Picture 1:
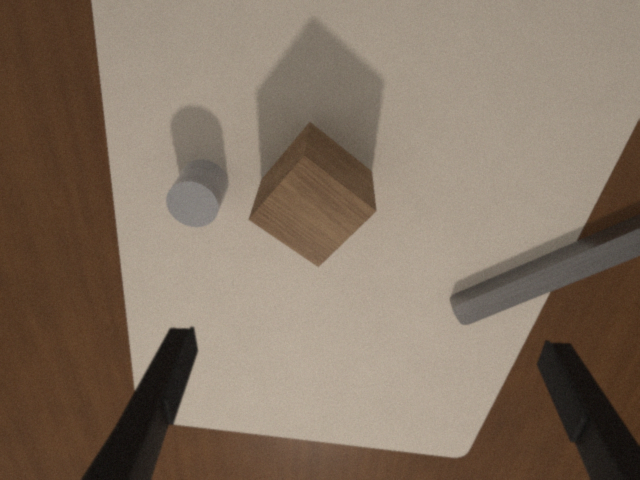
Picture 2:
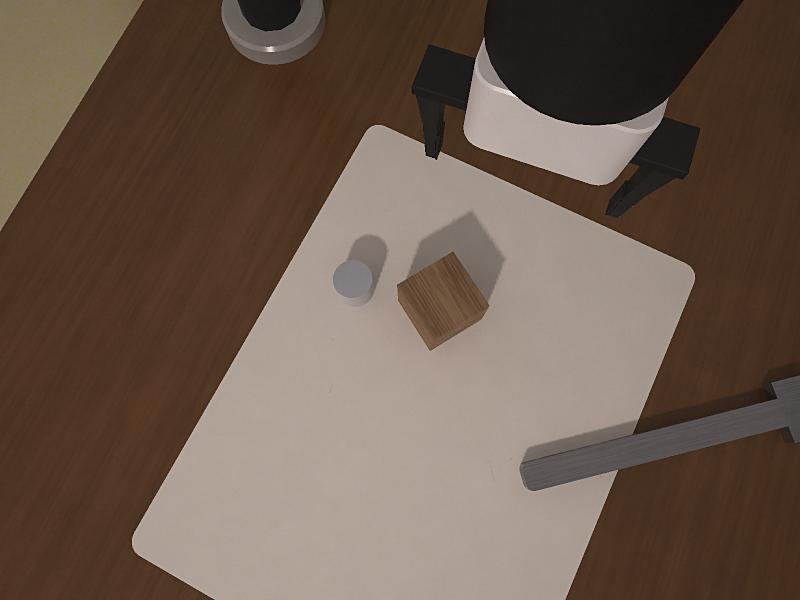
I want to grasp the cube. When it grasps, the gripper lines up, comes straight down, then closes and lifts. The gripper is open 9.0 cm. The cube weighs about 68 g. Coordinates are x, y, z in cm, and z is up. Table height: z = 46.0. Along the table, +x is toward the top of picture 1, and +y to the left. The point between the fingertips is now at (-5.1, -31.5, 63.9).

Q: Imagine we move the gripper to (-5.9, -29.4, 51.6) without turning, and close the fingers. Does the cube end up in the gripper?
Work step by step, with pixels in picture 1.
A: Open fingertips: (219, 169) and (406, 175)
Their height above the table: 5.6 cm
Way in: clear.
Between the pads: nothing. They close 0.8 cm short of it.
Answer: No

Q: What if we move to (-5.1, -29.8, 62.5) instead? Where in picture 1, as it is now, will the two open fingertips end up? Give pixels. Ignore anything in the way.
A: (150, 303) and (464, 315)
